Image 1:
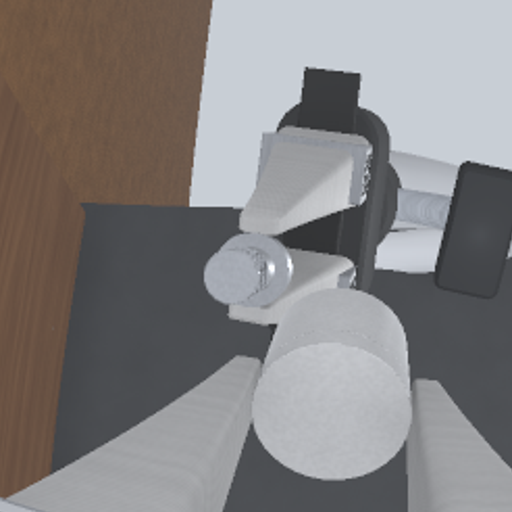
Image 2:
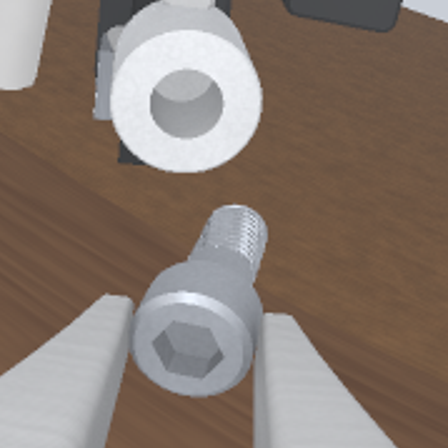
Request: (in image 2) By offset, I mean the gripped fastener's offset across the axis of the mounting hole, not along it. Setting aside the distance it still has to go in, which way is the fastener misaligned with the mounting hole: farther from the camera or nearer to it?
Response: Farther

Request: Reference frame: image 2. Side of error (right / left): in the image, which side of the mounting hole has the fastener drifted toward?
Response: Right

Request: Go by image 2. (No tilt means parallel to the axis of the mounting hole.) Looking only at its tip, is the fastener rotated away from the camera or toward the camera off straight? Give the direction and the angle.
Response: Away from the camera, 4°

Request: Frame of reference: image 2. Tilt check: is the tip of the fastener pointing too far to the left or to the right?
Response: right
